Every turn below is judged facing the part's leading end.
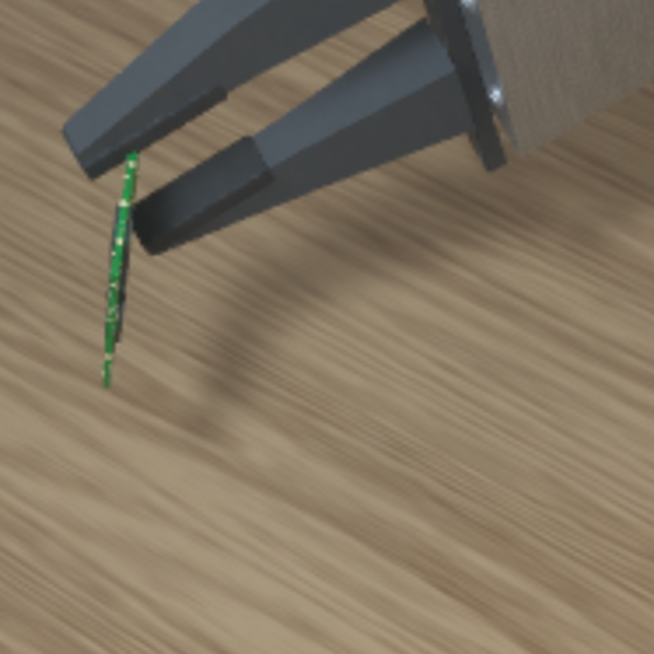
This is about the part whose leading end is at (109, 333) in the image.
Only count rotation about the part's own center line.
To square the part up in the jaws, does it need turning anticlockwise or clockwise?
anticlockwise
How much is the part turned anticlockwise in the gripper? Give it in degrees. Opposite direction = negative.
-25
